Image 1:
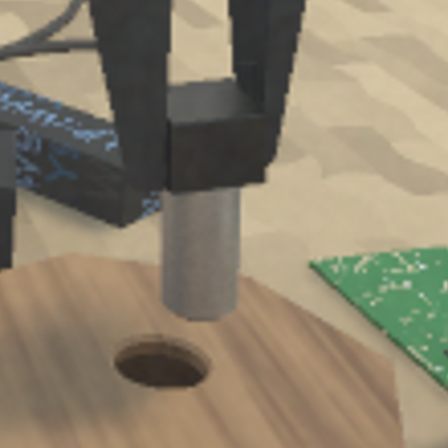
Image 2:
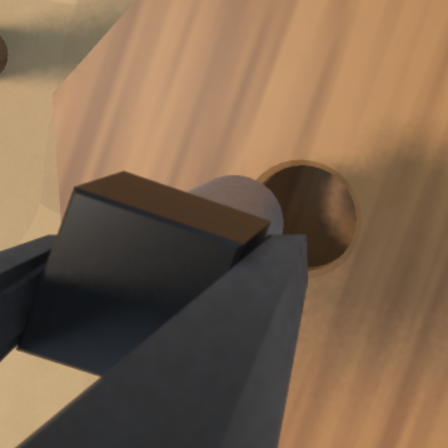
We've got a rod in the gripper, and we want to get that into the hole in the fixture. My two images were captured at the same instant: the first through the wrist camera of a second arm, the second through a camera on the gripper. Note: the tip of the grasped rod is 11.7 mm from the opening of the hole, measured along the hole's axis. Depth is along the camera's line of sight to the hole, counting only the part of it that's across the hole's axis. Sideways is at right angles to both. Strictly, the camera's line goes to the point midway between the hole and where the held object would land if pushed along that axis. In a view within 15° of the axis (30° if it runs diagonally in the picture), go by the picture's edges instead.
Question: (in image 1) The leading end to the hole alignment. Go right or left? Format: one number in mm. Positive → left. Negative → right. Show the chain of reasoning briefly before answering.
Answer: Leading end at [199, 307], hole at [160, 361]
Gap along the axis ≈ 11.7 mm
Pushed straight in, it lands at [194, 356]
Its miss has a component of 32.9 px right
Scale that way ≈ 4.84 px/mm
Offset = 32.9 / 4.84 = 6.8 mm
=> 6.8
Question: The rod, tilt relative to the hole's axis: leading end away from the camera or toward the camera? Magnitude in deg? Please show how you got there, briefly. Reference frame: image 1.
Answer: If it were straight, the rod would be seen about 62° from end-on
It's seen about 58° from end-on
Its rear end leans 62 - 58 = 4° toward the camera, so its leading end points away from the camera
=> Away, 4°
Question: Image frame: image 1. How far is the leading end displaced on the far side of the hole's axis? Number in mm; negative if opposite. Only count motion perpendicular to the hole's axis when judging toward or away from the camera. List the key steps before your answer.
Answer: Image 1: leading end at [199, 307], hole at [160, 361]
Image 2: leading end at [237, 221], hole at [301, 219]
Let g be the gap along the axis, d the offset away from image 1's camera, and s the offset to the right in image 1
s ≈ 6.8 mm
In image 1 it looks 11.9 mm out along the axis: 0.86 g + 0.51 d - 0.01 s = 11.9
In image 2 it looks 8.6 mm out along the axis: 0.32 g + 0.92 d + 0.25 s = 8.6
Solving: g = 11.9 mm, d = 3.4 mm
=> 3.4
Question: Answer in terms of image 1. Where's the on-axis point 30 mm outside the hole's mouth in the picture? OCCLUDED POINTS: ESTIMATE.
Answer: [172, 230]
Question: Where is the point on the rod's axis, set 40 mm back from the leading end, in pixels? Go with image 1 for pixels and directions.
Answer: [202, 132]
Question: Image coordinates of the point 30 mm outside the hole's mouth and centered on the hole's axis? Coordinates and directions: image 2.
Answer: [244, 257]
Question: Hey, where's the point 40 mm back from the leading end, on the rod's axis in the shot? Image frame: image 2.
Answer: [151, 281]
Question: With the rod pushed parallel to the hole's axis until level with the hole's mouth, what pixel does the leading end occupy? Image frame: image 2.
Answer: [259, 209]
